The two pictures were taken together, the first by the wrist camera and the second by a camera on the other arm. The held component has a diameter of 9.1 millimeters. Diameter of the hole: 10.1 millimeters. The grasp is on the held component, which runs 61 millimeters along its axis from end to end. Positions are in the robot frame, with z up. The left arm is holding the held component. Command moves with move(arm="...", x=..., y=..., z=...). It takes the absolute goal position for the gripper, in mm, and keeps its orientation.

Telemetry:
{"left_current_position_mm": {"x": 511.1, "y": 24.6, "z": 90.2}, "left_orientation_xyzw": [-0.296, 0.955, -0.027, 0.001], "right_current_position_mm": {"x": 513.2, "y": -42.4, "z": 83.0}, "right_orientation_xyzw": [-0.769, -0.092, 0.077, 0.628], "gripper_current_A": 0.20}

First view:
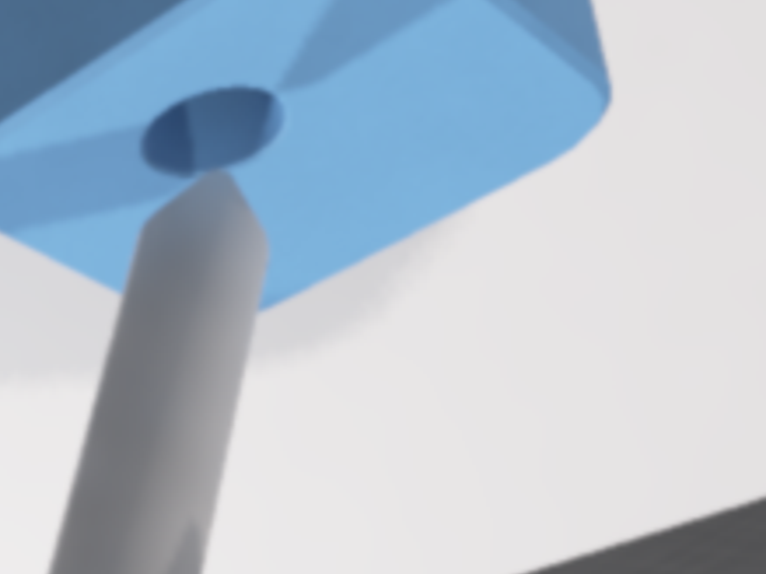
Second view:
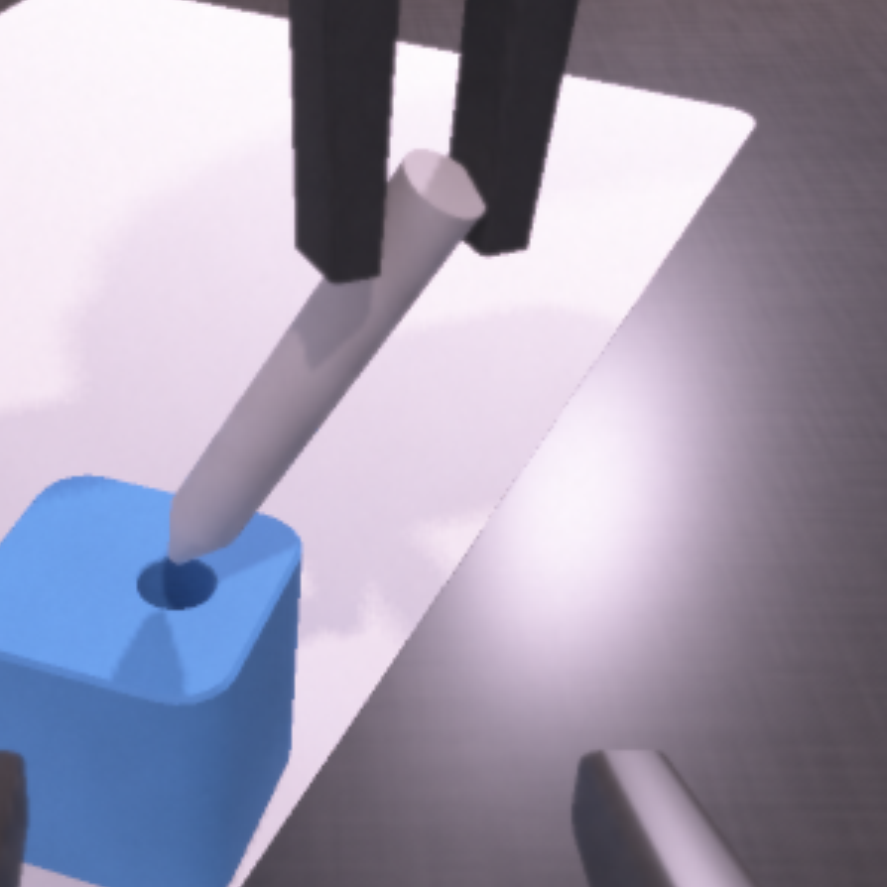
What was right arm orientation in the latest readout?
[-0.769, -0.092, 0.077, 0.628]
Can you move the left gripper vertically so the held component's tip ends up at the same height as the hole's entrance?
move(arm="left", x=511.1, y=24.6, z=86.2)
